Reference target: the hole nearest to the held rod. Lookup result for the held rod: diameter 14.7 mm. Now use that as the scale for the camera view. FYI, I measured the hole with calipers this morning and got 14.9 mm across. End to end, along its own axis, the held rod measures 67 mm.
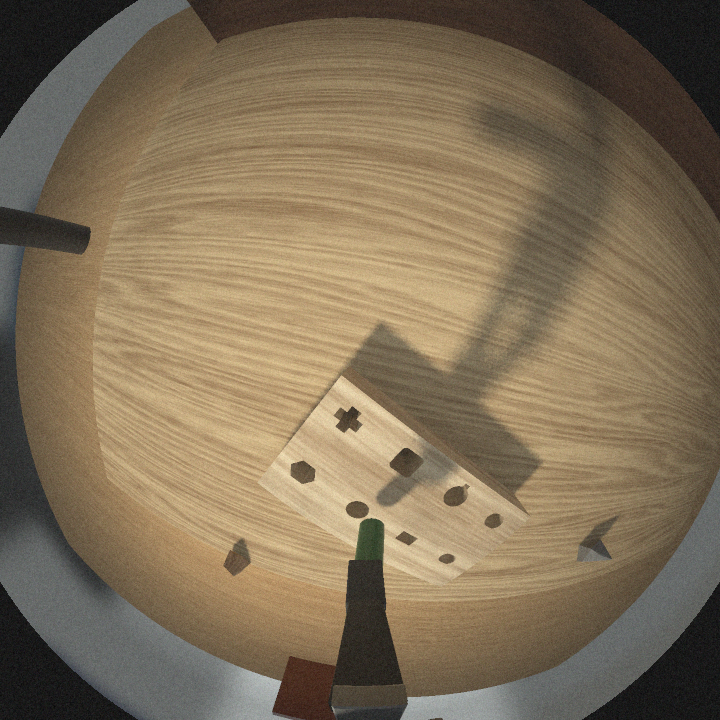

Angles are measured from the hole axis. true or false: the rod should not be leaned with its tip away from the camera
false
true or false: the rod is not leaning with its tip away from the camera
true
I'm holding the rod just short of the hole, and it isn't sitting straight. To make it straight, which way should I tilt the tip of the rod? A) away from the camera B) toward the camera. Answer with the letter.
A
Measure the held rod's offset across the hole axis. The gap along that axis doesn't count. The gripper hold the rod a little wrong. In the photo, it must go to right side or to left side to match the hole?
Left side
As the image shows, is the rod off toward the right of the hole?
Yes
